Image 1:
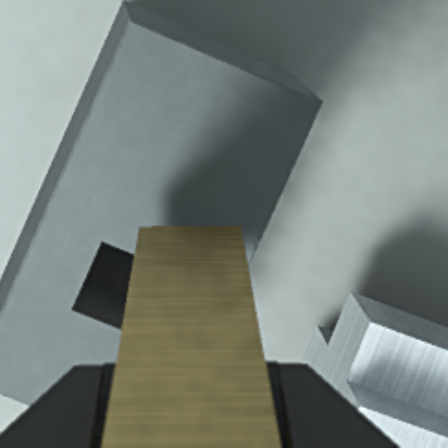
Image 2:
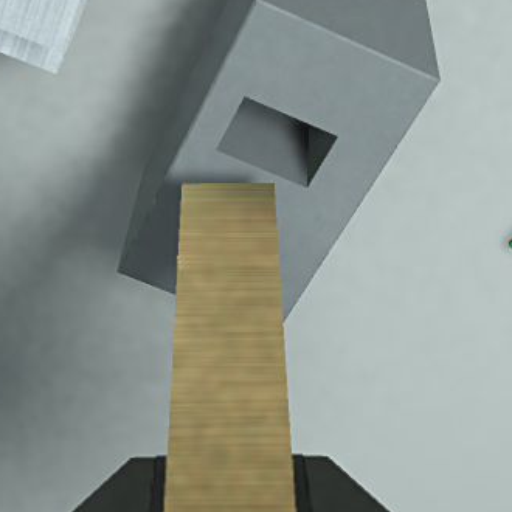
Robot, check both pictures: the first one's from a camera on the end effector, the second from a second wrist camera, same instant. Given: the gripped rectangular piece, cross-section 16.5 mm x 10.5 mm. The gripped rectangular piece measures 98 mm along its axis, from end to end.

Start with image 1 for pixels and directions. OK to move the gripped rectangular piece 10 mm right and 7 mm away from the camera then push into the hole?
Not yet. That move goes the wrong way. Tilt the gripped rectangular piece's back end 4° right and 3° away from the camera, pivoting on its tip. Roll it 24° clockwise, as seen from its back end. Move the gripped rectangular piece 10 mm left and 7 mm away from the camera. Then slide it straight in.
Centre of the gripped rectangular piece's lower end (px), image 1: (190, 258)
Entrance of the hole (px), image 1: (137, 296)
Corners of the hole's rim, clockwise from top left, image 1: (101, 241), (203, 282), (173, 350), (71, 310)
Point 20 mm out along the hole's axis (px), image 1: (143, 338)
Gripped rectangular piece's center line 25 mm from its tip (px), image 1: (190, 303)
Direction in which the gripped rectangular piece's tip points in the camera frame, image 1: [-0.01, -0.06, 1.00]
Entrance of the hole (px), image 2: (276, 143)
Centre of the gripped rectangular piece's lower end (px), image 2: (228, 206)
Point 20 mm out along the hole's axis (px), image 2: (271, 206)
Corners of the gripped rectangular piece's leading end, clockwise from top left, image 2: (182, 183), (274, 183), (273, 228), (183, 229)
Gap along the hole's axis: 8 mm
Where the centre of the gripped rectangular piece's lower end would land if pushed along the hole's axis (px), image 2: (231, 181)
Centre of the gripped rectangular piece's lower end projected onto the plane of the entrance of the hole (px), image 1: (186, 243)
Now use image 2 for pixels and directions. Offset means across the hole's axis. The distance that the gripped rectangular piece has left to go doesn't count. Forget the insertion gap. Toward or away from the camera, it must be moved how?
Toward the camera
